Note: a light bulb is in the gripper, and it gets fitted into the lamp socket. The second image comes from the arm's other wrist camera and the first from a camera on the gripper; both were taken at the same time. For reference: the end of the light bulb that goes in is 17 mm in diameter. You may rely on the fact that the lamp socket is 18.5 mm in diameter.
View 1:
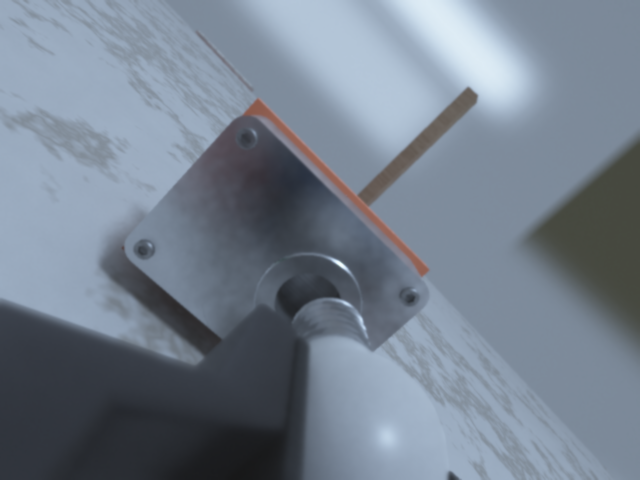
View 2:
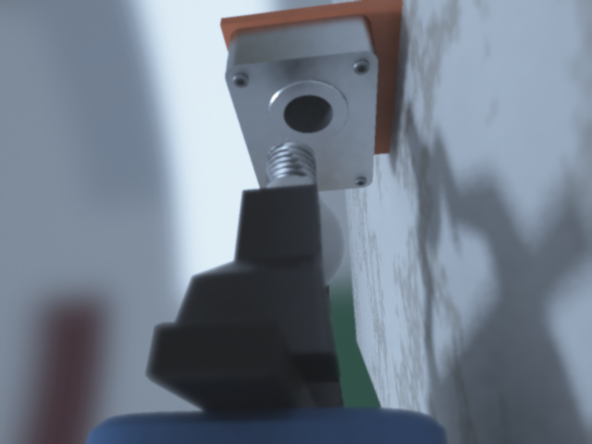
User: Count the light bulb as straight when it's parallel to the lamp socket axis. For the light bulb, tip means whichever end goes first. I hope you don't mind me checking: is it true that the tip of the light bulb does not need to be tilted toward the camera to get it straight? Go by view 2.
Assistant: No
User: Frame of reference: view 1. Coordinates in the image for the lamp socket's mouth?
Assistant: x=308, y=305
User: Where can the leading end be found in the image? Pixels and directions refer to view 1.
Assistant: x=327, y=329
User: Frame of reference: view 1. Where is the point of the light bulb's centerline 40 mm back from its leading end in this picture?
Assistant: x=343, y=474
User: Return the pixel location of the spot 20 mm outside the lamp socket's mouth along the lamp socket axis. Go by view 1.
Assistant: x=305, y=340
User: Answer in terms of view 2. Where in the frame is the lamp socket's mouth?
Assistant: x=308, y=115
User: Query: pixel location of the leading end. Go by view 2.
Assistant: x=291, y=158
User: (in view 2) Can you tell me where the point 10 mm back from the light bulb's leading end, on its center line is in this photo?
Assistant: x=291, y=179
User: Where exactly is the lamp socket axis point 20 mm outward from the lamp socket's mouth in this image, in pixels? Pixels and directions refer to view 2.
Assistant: x=309, y=155
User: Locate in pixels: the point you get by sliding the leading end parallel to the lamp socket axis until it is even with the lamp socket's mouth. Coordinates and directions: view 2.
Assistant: x=291, y=114
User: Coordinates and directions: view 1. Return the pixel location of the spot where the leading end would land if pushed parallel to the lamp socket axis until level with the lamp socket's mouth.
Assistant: x=326, y=293
